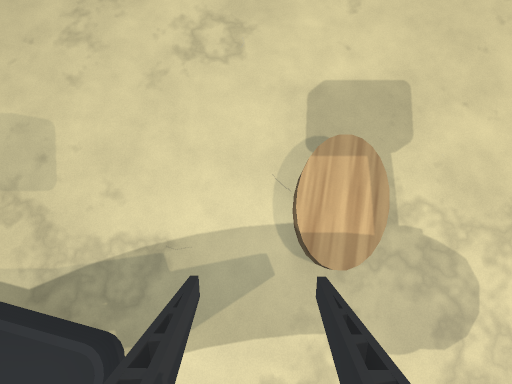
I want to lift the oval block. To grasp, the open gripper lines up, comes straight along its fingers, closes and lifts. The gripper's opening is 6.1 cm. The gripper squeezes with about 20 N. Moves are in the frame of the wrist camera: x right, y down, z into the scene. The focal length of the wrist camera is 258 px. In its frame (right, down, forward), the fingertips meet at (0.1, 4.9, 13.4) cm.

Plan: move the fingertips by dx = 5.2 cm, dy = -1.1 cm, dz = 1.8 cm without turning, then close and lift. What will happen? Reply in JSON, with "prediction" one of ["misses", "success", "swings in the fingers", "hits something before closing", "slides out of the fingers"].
{"prediction": "slides out of the fingers"}
